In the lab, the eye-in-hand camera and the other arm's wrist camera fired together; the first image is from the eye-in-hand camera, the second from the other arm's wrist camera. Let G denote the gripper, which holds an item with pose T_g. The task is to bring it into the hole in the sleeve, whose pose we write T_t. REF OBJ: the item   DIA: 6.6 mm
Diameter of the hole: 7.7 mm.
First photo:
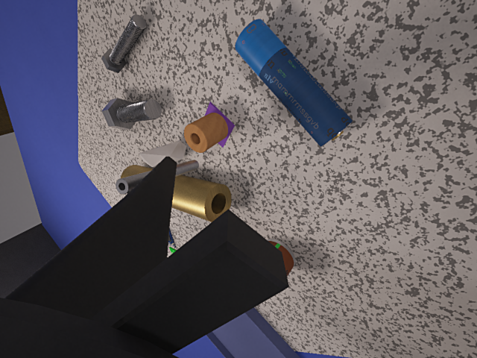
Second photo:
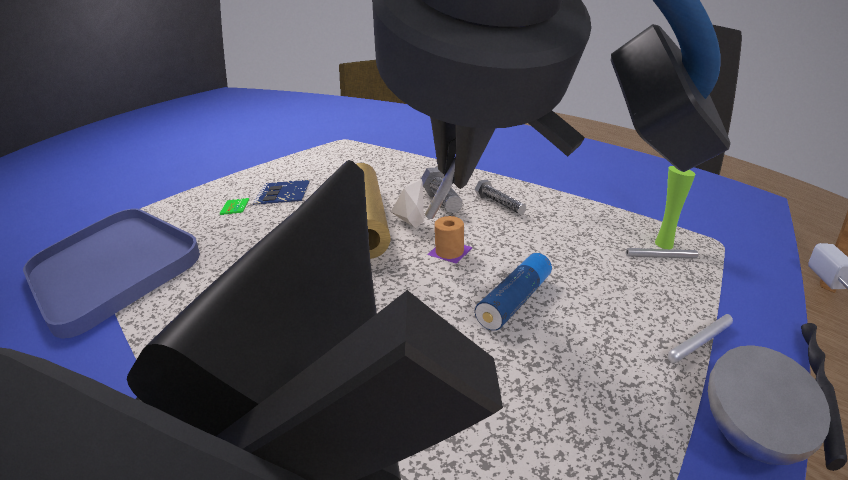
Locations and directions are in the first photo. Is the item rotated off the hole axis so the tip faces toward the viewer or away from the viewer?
Away
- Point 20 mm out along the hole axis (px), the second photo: [448, 197]

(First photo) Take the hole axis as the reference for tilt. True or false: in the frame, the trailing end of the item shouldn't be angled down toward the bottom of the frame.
False

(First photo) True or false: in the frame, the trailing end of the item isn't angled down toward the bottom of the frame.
True
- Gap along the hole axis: 9.4 mm
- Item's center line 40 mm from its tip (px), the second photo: [453, 171]
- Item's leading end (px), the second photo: [429, 215]
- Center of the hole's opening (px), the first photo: [195, 139]
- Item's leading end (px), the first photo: [194, 164]
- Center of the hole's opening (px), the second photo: [449, 223]
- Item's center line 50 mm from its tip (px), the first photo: [144, 179]
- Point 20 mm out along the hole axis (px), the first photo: [172, 152]
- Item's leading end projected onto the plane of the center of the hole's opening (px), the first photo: [203, 158]
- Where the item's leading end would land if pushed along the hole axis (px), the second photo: [430, 227]
